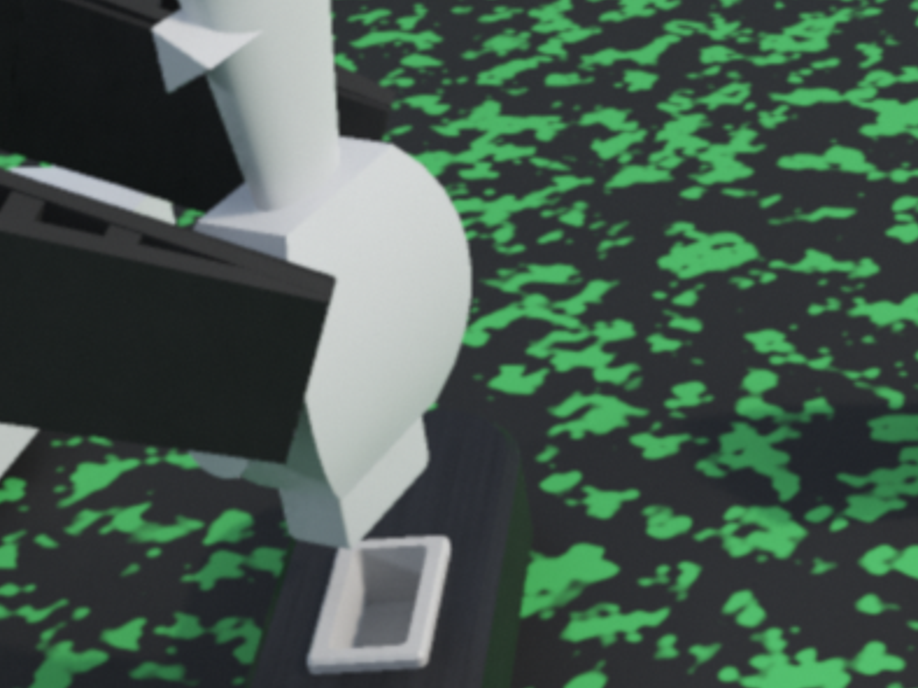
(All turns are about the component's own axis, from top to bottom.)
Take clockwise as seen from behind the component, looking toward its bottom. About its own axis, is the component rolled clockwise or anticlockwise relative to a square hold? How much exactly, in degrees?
Clockwise, 21 degrees

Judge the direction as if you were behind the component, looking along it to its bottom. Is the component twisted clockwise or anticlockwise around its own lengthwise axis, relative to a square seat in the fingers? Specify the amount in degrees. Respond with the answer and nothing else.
Clockwise, 21 degrees
